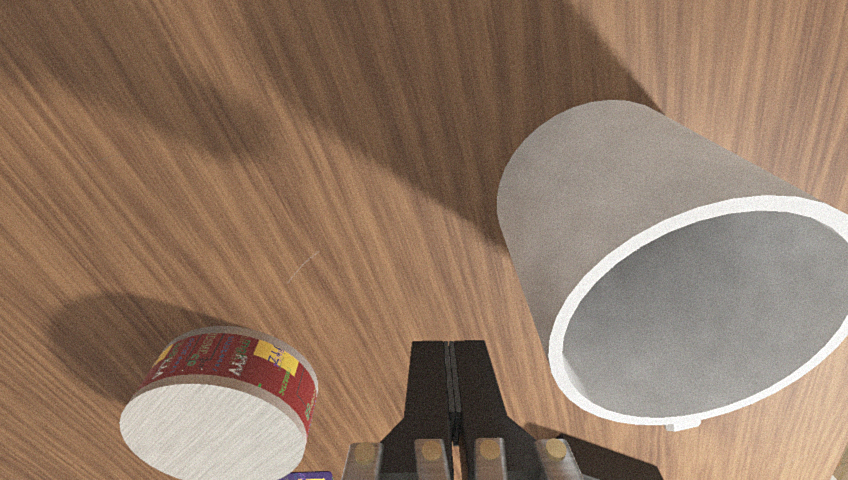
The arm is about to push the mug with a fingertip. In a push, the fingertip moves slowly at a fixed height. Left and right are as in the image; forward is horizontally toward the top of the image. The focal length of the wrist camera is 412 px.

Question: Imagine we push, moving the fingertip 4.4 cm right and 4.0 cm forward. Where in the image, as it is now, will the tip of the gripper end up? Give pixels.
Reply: (619, 250)

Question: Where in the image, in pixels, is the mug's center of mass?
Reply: (626, 251)

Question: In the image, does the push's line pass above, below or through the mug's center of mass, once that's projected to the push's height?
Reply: Above it

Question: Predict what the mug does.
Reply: It slides, and turns clockwise by about 35° (seen from above).
